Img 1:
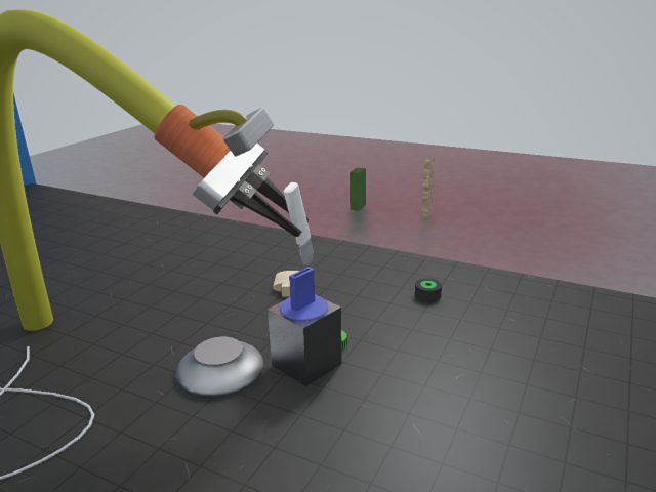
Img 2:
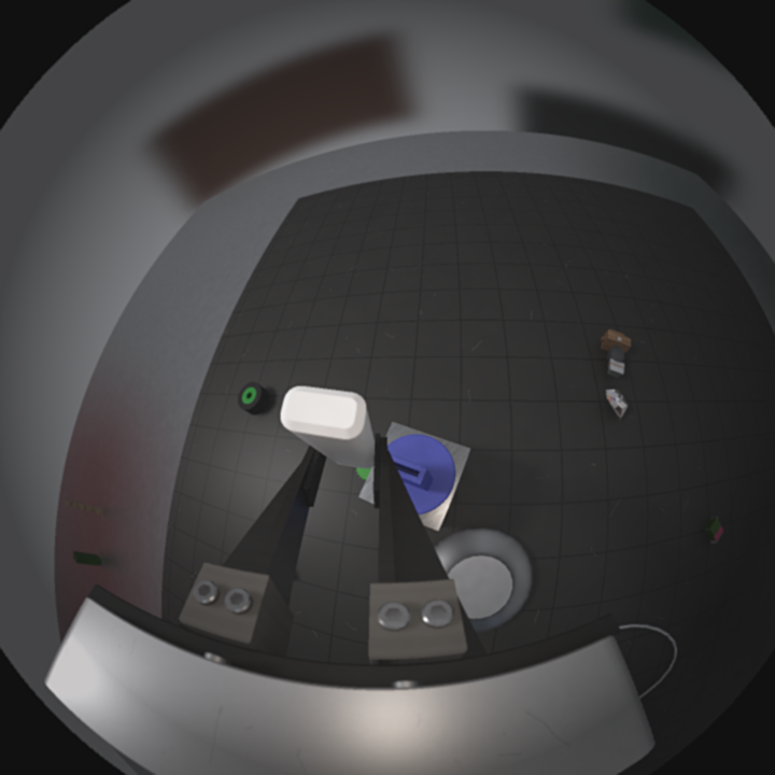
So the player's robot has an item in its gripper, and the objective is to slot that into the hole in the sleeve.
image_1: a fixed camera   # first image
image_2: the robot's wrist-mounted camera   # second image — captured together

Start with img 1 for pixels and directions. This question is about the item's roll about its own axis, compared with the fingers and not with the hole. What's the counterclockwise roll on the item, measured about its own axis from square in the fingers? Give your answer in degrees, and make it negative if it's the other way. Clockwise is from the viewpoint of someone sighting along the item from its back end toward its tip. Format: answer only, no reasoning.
-9

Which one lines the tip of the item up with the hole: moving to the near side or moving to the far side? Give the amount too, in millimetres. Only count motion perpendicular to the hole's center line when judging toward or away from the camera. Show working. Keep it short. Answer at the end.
Img 1: tip at (309, 263), hole at (301, 272)
Img 2: tip at (361, 463), hole at (398, 466)
Let g be the gap along the axis, d the offset away from img 1's camera, and s the offset to the right in img 1
s ≈ 10.3 mm
In img 1 it looks 10.8 mm out along the axis: 0.89 g + 0.46 d = 10.8
In img 2 it looks 13.2 mm across the axis (down is positive): 0.92 d - 0.39 s = 13.2
Solving: g = 2.5 mm, d = 18.7 mm
Answer: near side, 18.7 mm

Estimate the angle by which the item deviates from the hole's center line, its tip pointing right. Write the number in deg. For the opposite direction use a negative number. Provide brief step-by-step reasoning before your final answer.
Tip at (309, 263)
50 mm back along its center line: (301, 229)
If it were straight, that would be at (308, 225)
The difference has a component of 6.9 px left
At about 0.84 px/mm, that's 6.9 / 0.84 = 8.2 mm
Its back end leans asin(8.2 / 50) = 9° that way, so its tip points right
Answer: 9

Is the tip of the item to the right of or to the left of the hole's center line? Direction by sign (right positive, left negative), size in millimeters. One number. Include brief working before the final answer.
Tip at (309, 263), hole at (301, 272)
Gap along the axis ≈ 2.6 mm
Pushed straight in, it lands at (309, 265)
Its miss has a component of 8.4 px right
Scale that way ≈ 0.82 px/mm
Offset = 8.4 / 0.82 = 10.2 mm
Answer: 10.2

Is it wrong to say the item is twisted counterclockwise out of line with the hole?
No

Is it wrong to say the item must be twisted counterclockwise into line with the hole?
Yes

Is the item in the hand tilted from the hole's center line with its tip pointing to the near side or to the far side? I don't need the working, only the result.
far side
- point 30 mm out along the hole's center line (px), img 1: (300, 249)
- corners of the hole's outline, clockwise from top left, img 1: (292, 275), (308, 268), (310, 269), (294, 276)
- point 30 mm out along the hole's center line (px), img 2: (386, 455)
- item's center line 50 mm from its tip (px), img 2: (351, 450)
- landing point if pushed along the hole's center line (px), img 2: (363, 464)

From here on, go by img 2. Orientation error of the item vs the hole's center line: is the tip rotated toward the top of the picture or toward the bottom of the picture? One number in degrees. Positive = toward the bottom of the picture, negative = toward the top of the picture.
-5

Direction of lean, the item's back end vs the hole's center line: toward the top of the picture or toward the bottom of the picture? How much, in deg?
down, 5°
